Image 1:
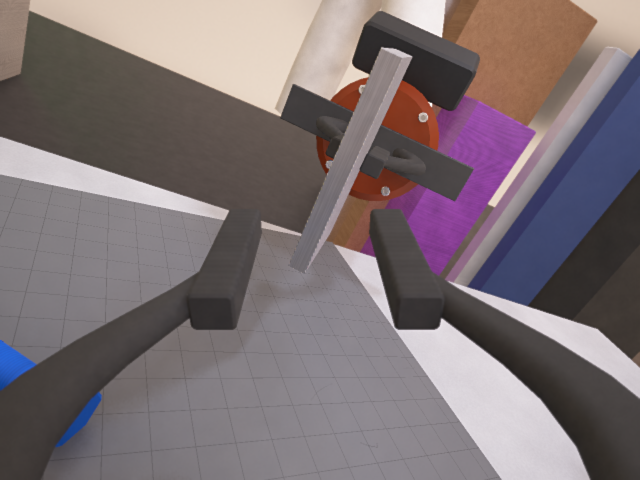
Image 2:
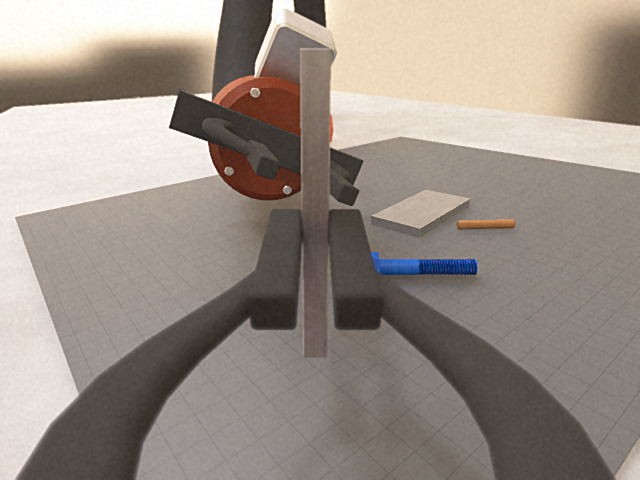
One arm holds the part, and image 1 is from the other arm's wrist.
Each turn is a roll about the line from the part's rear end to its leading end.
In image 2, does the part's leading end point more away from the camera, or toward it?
Away

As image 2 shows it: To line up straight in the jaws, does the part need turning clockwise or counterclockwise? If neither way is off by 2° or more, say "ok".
ok
